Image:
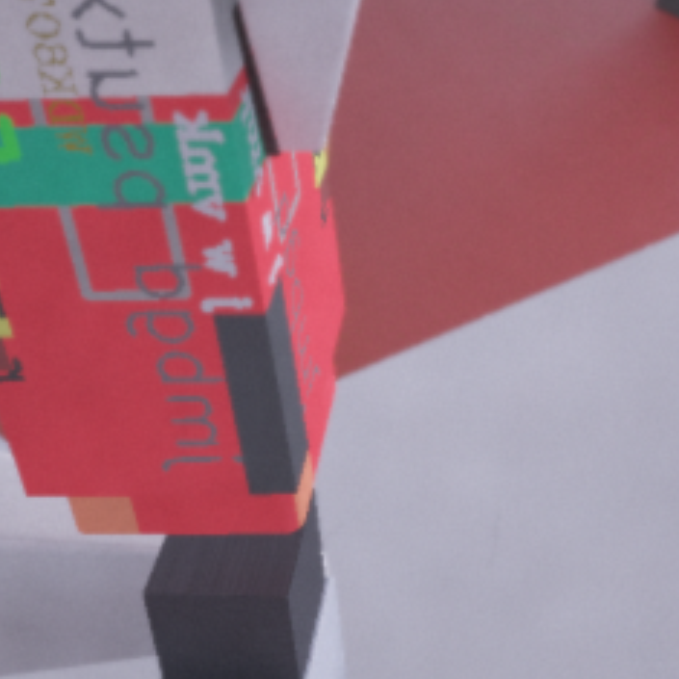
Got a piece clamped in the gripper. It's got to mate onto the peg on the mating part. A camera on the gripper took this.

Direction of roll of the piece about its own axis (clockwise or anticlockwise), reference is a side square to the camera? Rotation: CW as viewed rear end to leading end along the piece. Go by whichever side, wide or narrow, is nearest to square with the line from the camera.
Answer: Clockwise

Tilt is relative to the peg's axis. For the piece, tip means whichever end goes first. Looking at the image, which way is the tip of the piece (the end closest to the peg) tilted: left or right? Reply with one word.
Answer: right

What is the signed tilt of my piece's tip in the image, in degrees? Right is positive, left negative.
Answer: 2°

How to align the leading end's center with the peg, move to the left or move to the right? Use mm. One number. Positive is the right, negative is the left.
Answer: 0.3

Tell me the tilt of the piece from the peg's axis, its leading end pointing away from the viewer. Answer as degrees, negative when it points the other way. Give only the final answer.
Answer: 0

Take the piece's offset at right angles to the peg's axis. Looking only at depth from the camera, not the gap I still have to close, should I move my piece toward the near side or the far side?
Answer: Toward the far side.

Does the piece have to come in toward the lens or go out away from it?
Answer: out
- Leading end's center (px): (216, 452)
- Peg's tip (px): (233, 538)
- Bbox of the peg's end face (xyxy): [142, 486, 315, 596]
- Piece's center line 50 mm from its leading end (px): (141, 112)
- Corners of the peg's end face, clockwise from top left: (185, 486), (315, 488), (287, 596), (142, 593)
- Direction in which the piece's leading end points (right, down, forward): [0.04, 0.88, 0.48]
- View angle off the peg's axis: 45°
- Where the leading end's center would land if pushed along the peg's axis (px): (233, 552)
